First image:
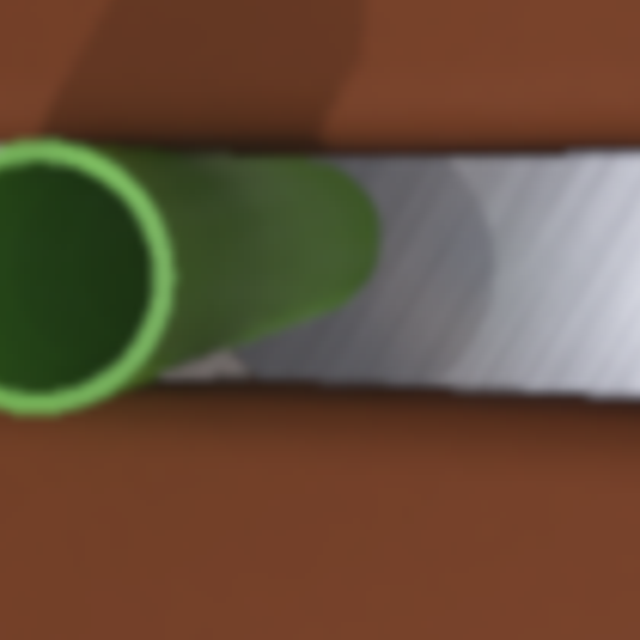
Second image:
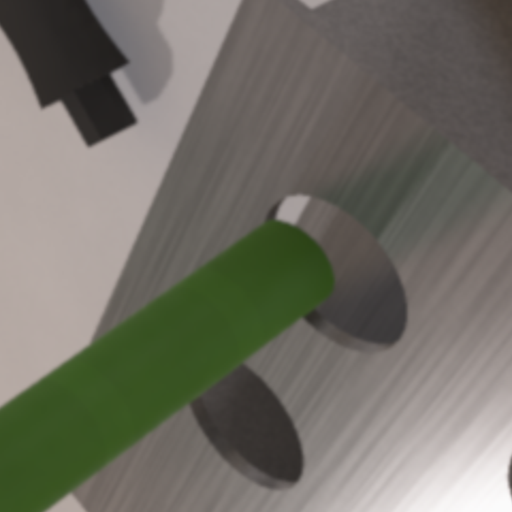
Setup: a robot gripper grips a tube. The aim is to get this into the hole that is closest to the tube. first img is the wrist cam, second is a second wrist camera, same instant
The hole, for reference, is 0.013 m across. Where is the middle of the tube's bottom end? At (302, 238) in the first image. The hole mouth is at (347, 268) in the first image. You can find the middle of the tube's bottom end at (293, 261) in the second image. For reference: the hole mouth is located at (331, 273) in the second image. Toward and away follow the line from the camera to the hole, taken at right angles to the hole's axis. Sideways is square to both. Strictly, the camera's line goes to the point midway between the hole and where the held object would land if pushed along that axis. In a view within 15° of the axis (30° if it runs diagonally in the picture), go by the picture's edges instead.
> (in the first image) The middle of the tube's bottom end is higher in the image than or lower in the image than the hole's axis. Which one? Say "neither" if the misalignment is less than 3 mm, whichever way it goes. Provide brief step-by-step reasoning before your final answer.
Tip at (302, 238), hole at (347, 268)
Gap along the axis ≈ 2.0 mm
Pushed straight in, it lands at (308, 238)
Its miss has a component of 29.7 px up in the image
Scale that way ≈ 22.12 px/mm
Offset = 29.7 / 22.12 = 1.3 mm
So: neither
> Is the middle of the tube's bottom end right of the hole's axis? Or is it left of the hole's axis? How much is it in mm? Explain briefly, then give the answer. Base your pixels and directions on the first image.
Tip at (302, 238), hole at (347, 268)
Gap along the axis ≈ 2.0 mm
Pushed straight in, it lands at (308, 238)
Its miss has a component of 39.2 px left
Scale that way ≈ 22.42 px/mm
Offset = 39.2 / 22.42 = 1.7 mm
So: left, 1.7 mm
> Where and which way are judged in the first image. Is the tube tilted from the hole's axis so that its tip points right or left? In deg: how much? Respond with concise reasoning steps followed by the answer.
Tip at (302, 238)
50 mm back along its center line: (172, 257)
If it were straight, that would be at (70, 223)
The difference has a component of 102.0 px right
At about 29.86 px/mm, that's 102.0 / 29.86 = 3.4 mm
Its rear end leans asin(3.4 / 50) = 4° that way, so its tip points left
So: left, 4 deg
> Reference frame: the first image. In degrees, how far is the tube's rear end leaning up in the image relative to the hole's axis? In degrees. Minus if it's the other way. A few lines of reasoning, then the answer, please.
Tip at (302, 238)
50 mm back along its center line: (172, 257)
If it were straight, that would be at (70, 223)
The difference has a component of 34.6 px down in the image
At about 30.0 px/mm, that's 34.6 / 30.0 = 1.2 mm
Its rear end leans asin(1.2 / 50) = 1° that way, so its tip points up in the image
So: -1
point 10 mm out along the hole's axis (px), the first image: (314, 267)
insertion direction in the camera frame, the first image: [0.36, -0.04, 0.93]
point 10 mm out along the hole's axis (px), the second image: (240, 329)
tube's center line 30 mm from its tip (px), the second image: (18, 460)
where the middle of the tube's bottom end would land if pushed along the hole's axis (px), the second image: (310, 250)
